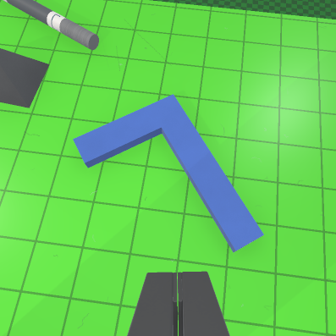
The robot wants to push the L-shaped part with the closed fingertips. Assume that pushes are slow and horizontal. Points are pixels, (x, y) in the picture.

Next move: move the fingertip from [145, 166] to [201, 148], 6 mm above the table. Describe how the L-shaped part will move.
It slides along with almost no turn.
